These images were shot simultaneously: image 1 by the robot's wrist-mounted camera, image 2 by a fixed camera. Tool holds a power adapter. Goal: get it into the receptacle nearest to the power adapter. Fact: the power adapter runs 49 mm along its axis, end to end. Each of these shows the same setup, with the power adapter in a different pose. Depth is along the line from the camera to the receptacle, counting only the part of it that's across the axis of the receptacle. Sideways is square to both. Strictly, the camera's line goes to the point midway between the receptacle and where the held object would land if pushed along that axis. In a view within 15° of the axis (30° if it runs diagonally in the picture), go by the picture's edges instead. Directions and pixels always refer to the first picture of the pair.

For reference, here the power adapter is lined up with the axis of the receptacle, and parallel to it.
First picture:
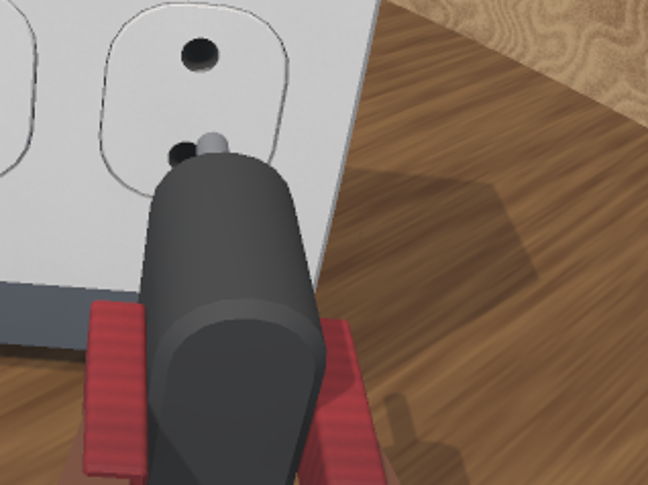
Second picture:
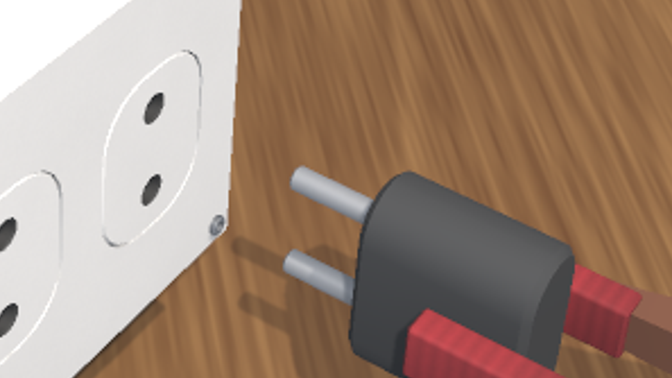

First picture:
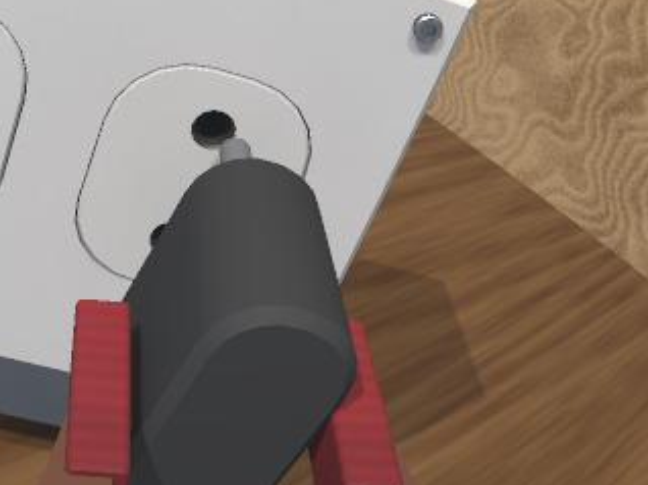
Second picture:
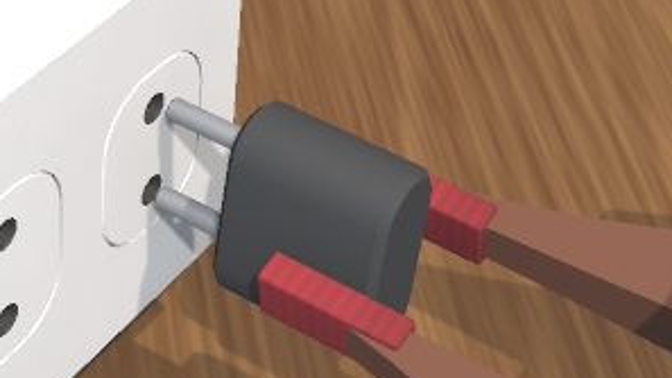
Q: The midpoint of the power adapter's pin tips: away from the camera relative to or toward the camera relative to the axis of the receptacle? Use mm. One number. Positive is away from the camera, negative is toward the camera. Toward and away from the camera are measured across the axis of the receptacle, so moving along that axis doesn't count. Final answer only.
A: 2
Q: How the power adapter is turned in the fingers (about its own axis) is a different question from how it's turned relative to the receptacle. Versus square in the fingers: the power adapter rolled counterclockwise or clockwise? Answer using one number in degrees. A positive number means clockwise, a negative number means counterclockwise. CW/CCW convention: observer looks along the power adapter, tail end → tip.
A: 20
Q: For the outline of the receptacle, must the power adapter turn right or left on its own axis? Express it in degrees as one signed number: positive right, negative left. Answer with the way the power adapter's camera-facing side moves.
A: -8

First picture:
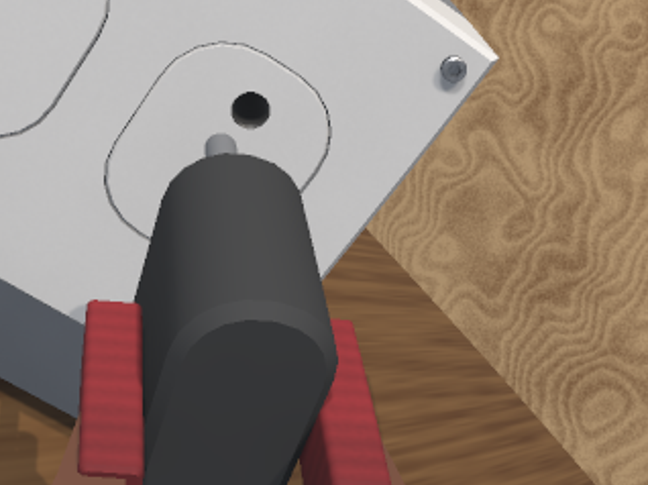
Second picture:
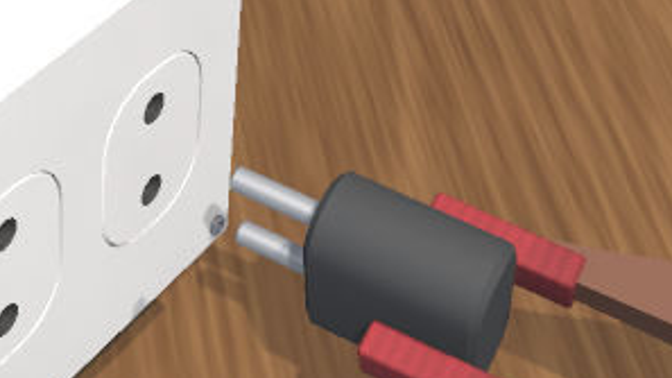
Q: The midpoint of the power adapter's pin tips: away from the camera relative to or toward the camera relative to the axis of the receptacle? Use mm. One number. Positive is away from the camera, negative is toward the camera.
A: -1
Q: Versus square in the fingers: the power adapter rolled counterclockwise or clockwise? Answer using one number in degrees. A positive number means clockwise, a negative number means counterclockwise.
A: 7
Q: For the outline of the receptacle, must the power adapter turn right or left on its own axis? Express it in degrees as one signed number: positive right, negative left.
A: 19

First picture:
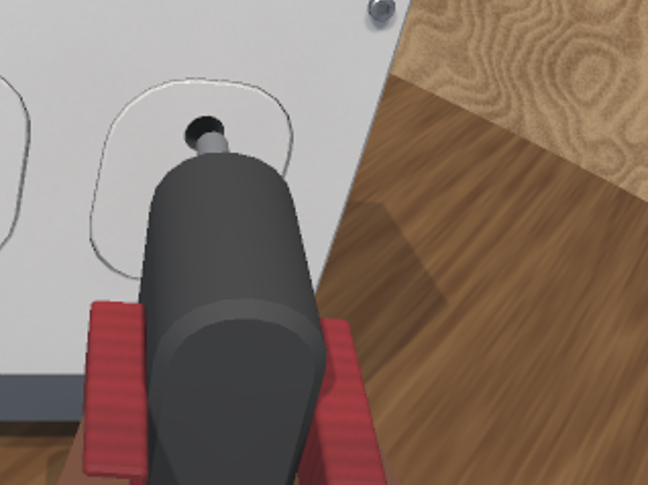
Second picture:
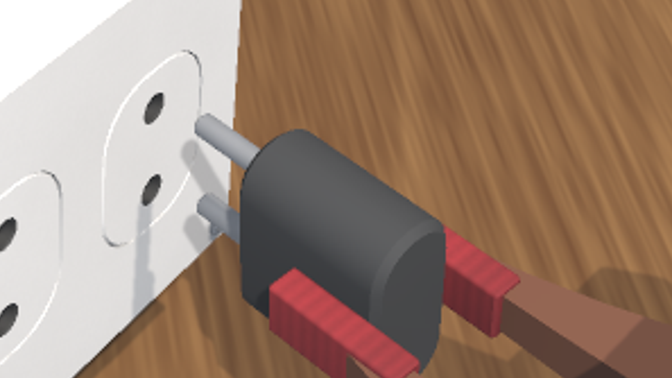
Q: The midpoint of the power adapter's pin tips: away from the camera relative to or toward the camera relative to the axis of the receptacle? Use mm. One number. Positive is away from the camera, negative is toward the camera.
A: -6
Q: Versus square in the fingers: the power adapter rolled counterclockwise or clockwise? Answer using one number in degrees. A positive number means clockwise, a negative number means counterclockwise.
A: 0
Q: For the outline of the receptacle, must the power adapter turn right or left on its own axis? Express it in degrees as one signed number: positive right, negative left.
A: 5
